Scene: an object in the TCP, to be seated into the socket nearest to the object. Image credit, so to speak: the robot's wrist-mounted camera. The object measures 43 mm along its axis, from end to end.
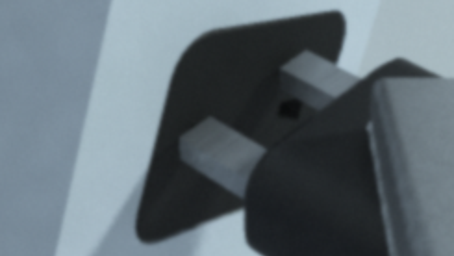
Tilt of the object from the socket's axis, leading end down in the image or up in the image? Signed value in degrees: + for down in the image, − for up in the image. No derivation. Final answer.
0.0
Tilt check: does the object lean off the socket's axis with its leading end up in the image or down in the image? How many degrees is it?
0.0°
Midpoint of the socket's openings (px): [248, 122]
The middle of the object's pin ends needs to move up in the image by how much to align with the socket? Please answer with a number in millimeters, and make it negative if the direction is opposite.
-3
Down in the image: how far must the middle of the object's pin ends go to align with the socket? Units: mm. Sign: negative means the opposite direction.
3
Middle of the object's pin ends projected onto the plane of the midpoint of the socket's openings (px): [236, 96]
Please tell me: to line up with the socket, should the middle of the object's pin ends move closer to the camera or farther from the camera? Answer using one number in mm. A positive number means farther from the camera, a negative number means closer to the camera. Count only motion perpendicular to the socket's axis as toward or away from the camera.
7
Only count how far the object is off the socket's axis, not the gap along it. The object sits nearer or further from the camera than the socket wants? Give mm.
Nearer, 7 mm.
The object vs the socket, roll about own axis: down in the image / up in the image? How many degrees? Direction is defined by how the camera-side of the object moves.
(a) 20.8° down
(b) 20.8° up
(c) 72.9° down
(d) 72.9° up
a
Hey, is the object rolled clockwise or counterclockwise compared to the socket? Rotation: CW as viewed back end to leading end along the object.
Counterclockwise
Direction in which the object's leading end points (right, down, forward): [-0.74, -0.41, 0.54]
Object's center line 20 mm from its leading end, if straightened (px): [351, 161]
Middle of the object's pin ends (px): [243, 100]
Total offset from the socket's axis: 7 mm
